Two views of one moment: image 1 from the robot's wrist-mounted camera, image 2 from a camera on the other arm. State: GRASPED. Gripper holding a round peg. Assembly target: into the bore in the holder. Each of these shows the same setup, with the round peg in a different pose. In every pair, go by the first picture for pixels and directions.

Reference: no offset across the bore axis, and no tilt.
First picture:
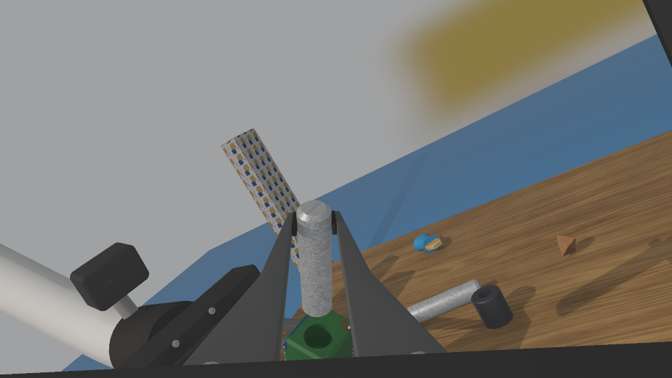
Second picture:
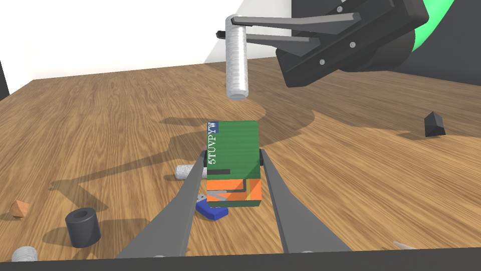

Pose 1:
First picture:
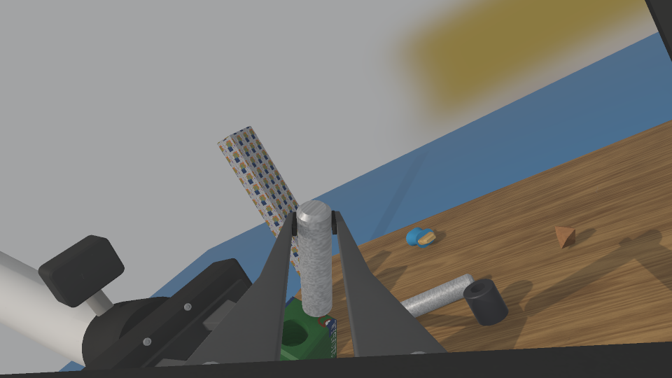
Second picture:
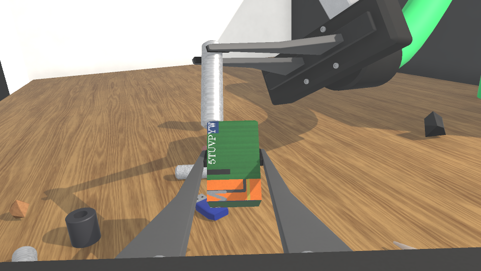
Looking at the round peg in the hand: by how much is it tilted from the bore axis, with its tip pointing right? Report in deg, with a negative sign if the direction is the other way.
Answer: 0
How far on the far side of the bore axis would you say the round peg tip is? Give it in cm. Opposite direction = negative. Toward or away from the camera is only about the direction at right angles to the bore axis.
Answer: 1.13
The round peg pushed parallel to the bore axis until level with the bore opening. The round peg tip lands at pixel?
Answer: [317, 310]

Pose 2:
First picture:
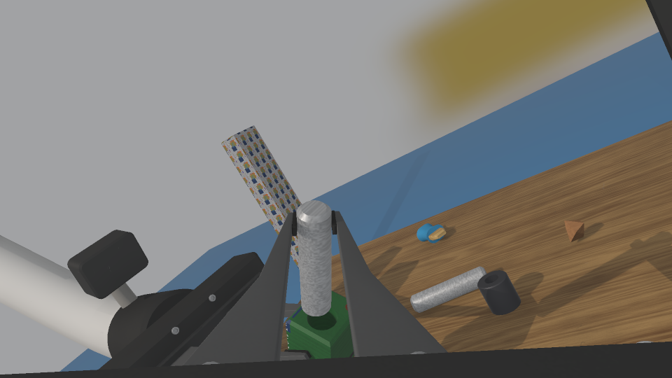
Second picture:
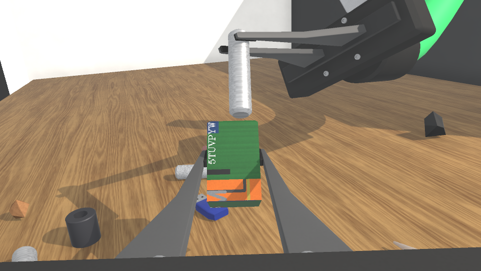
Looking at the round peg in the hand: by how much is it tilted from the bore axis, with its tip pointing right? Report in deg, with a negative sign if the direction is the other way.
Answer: 0
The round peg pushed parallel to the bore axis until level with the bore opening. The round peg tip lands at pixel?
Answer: [316, 317]

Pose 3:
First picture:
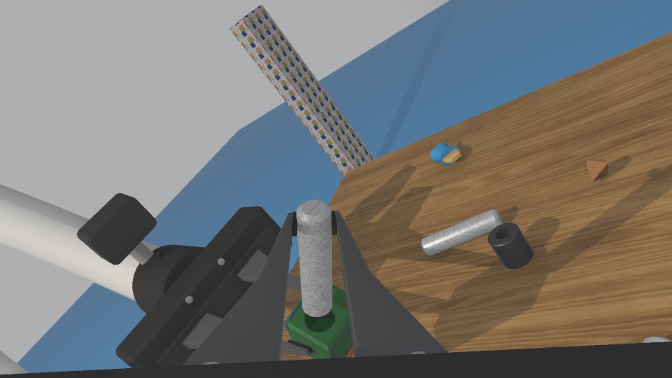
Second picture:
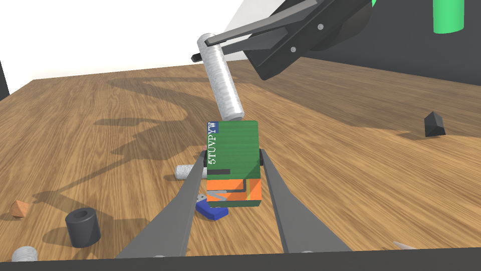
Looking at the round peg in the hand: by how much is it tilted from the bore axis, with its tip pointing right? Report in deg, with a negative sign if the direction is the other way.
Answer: -10
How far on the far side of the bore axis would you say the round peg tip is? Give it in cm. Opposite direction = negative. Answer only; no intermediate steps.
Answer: 0.30
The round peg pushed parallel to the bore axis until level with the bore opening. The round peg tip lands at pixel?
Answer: [318, 311]

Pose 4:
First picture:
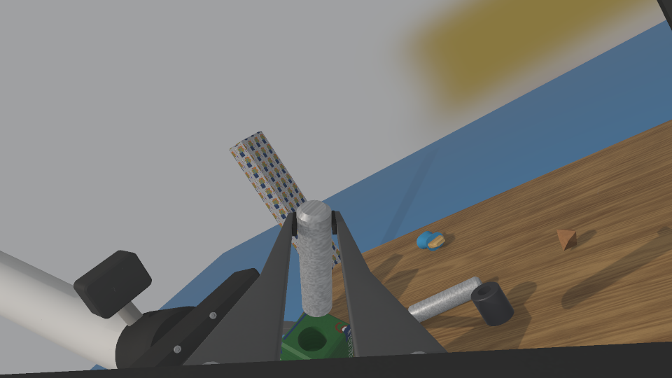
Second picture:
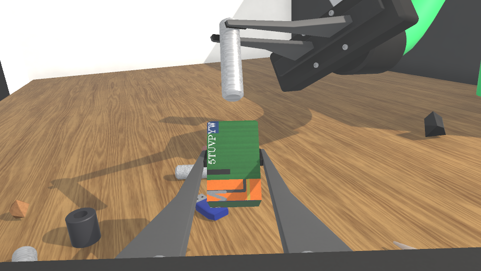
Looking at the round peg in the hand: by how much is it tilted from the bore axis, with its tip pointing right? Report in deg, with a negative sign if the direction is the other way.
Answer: -2
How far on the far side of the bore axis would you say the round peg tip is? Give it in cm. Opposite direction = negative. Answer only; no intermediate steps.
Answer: 0.05
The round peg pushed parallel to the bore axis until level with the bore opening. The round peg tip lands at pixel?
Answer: [320, 336]

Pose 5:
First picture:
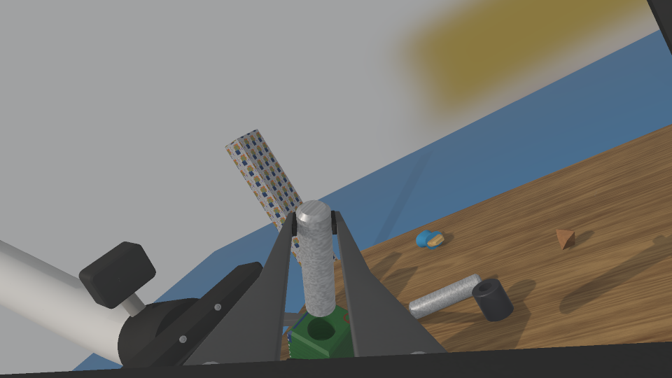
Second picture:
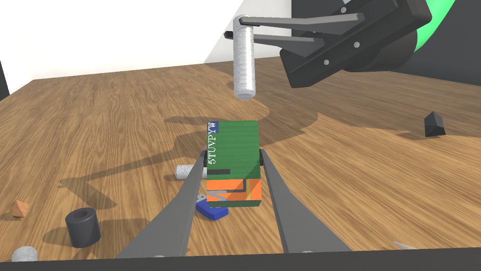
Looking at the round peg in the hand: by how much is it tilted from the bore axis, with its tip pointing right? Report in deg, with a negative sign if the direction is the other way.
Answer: 1
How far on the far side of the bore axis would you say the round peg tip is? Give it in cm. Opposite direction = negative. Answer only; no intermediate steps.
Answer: -0.62
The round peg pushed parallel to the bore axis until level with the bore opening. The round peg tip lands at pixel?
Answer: [322, 338]
